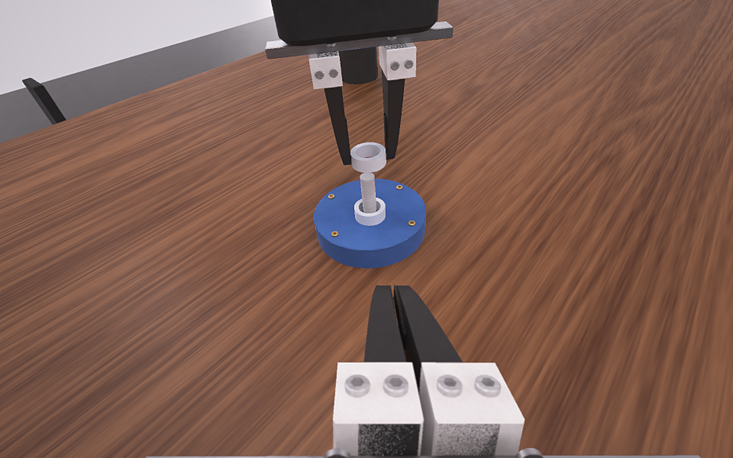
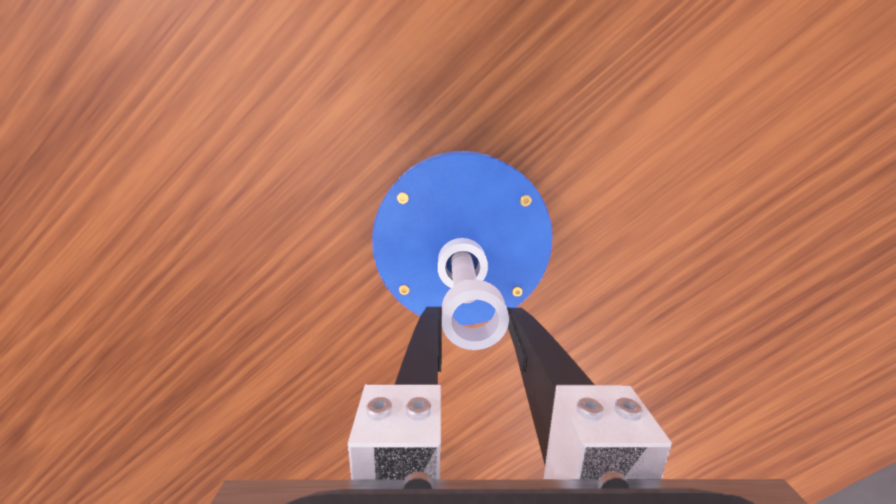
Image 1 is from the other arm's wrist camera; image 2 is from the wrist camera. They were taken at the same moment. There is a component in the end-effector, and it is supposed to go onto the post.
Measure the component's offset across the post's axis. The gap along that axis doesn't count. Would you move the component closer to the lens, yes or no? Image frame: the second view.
Yes
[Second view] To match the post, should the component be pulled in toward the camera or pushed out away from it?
Pulled in
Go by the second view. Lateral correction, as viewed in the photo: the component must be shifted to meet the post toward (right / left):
Left
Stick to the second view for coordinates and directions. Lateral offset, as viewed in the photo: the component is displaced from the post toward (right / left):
Right
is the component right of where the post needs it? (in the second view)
yes
